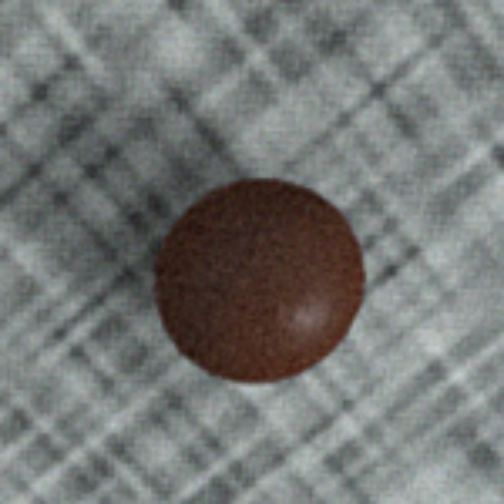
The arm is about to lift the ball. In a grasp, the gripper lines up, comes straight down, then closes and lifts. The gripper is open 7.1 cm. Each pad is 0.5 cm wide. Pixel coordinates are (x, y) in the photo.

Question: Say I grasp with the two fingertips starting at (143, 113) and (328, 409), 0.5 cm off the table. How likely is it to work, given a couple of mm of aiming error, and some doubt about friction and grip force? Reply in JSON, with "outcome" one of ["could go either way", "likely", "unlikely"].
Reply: {"outcome": "likely"}
